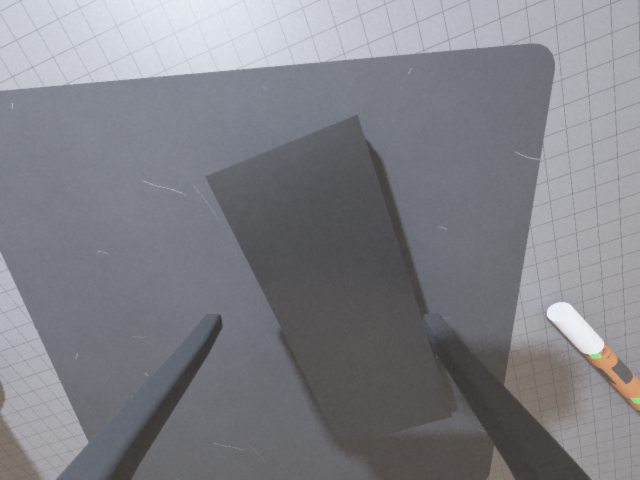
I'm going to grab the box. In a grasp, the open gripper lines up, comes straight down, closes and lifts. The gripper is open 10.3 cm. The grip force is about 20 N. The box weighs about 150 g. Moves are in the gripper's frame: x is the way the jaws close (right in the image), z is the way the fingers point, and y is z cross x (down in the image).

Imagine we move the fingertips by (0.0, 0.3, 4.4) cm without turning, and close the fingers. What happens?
A finger hits the box on the way in.

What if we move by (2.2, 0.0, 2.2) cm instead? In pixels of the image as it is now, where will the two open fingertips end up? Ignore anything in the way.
(271, 299) and (448, 299)

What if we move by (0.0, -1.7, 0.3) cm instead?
(219, 290) and (424, 289)
